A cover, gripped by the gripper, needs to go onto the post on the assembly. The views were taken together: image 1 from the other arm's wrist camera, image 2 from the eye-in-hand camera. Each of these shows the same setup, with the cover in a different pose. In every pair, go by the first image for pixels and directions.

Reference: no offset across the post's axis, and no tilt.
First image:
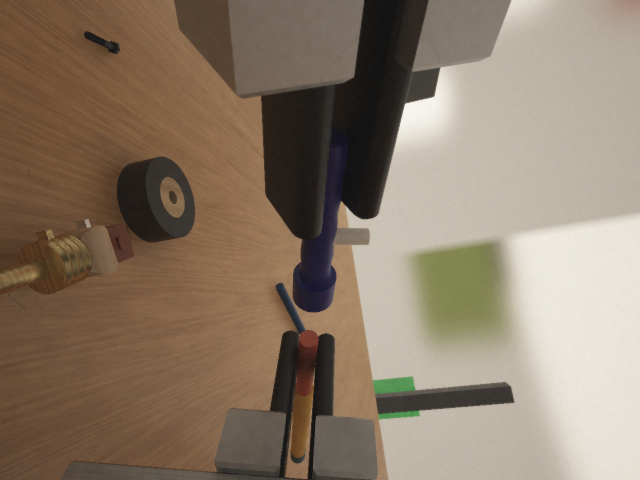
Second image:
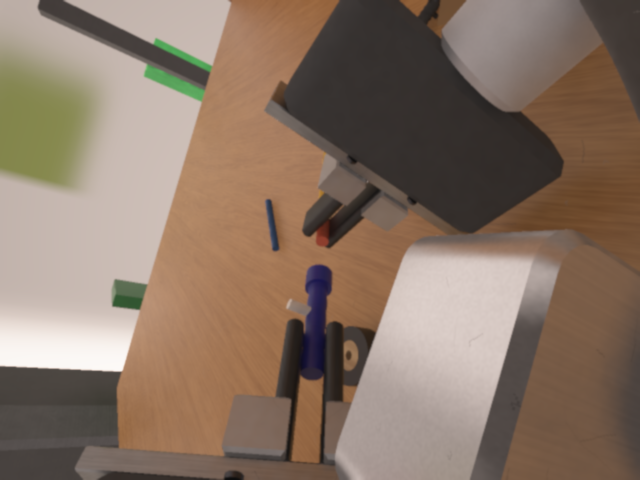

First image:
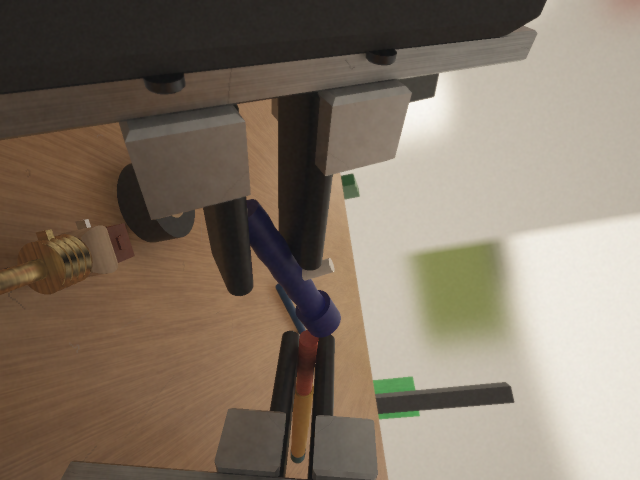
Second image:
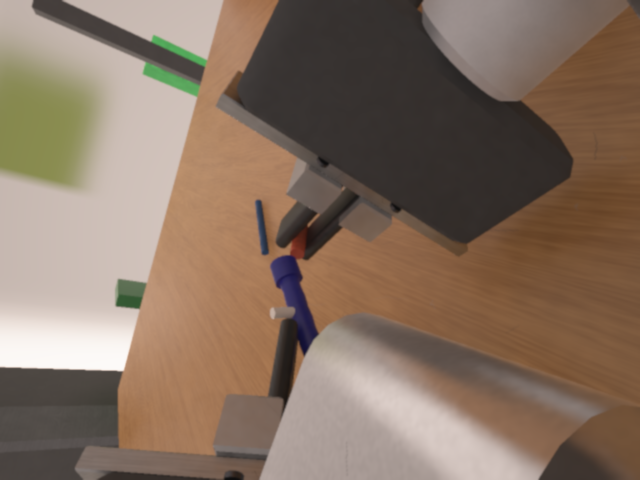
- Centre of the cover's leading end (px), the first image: (324, 321)
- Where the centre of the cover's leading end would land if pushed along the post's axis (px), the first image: (322, 332)
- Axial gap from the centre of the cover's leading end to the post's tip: 6.5 mm

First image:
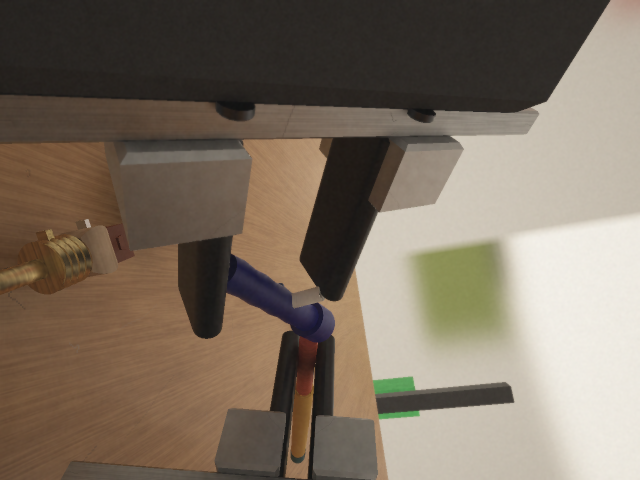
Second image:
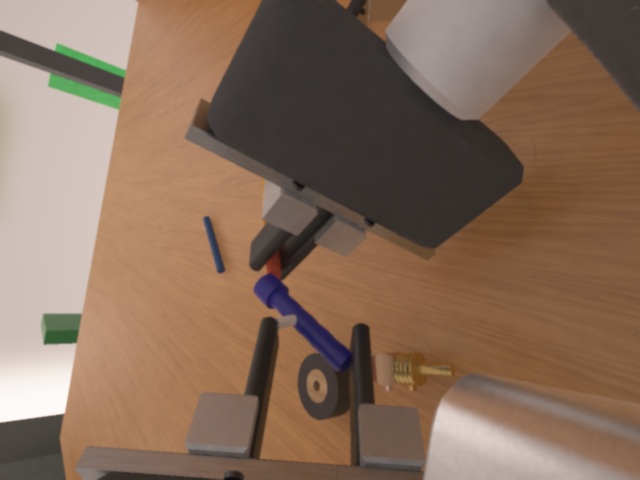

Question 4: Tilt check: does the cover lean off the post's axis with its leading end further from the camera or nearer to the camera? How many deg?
20° further
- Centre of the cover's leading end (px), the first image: (319, 324)
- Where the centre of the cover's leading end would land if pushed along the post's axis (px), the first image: (318, 331)
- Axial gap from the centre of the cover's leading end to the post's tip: 4.0 mm

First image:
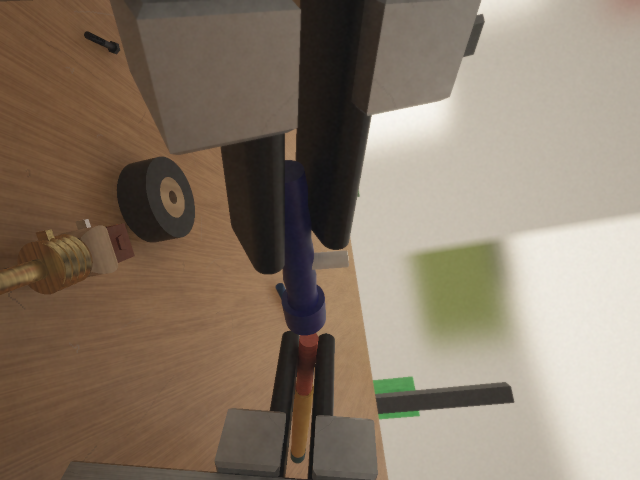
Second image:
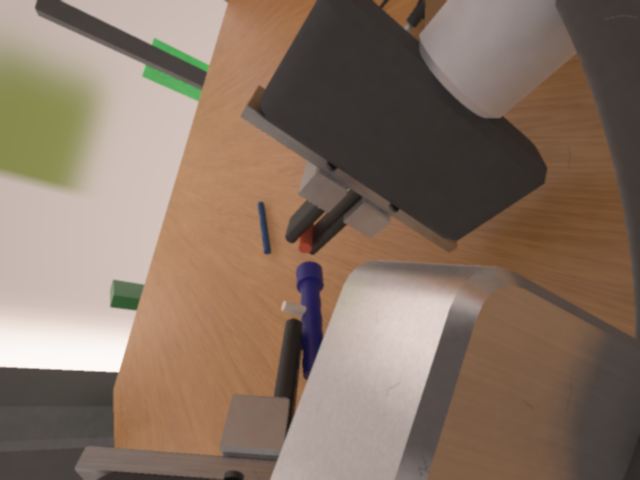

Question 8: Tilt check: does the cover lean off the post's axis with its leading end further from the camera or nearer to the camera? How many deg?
1° further
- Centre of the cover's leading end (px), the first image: (305, 317)
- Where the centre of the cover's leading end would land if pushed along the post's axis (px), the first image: (303, 350)
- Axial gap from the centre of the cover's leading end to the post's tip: 19.1 mm

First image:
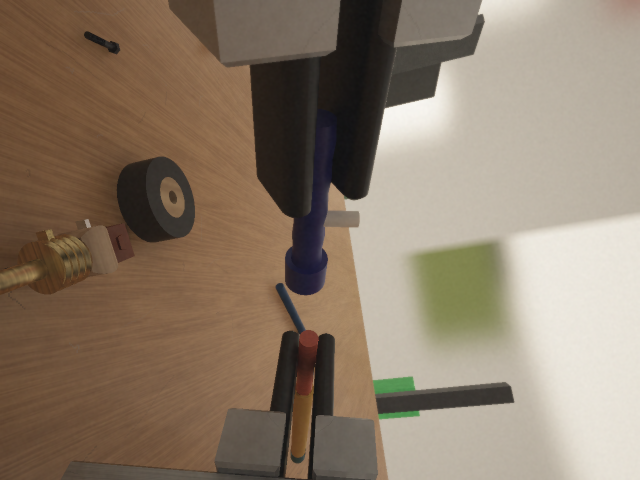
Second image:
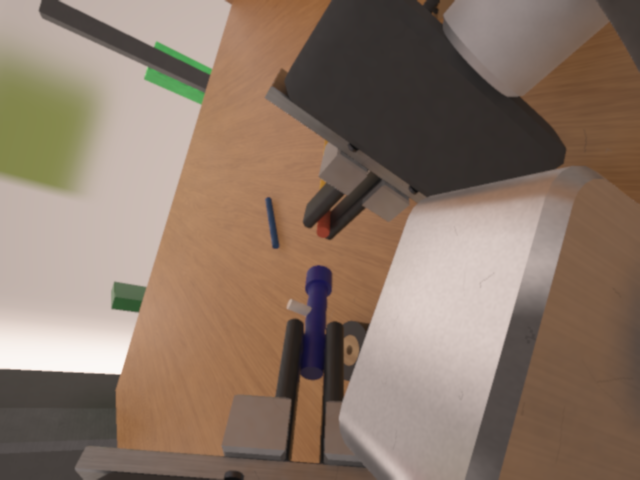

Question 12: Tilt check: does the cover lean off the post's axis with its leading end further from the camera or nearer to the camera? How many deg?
0°
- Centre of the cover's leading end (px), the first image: (304, 279)
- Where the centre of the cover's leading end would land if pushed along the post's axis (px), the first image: (301, 326)
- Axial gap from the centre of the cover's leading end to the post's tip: 25.6 mm

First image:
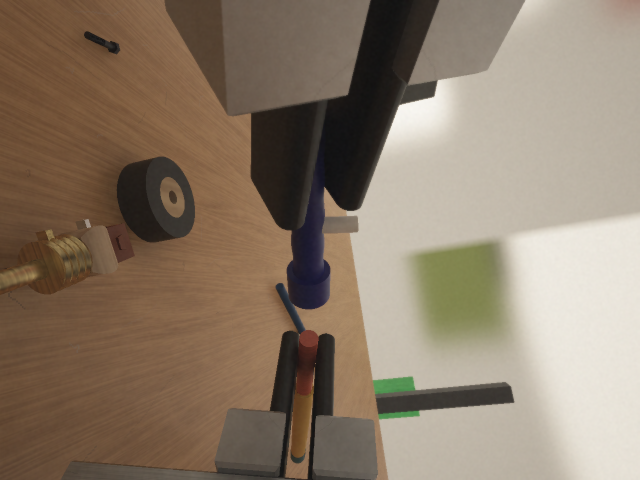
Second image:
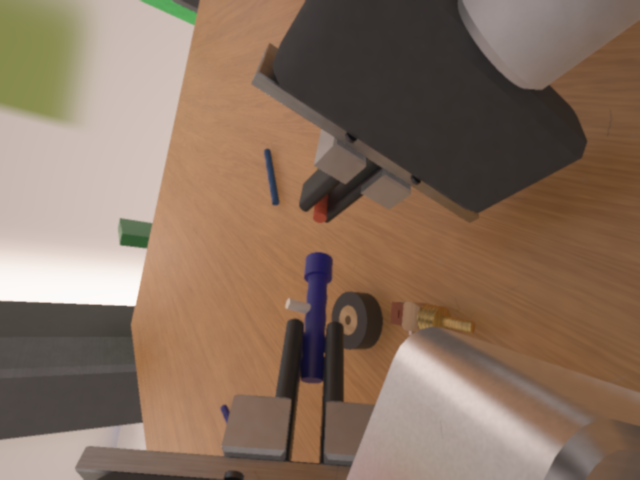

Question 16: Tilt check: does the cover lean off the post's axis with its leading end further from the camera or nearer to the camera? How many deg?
6° nearer
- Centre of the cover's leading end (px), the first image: (309, 294)
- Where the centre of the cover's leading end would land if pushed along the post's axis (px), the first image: (305, 339)
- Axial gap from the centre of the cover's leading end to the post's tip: 25.6 mm
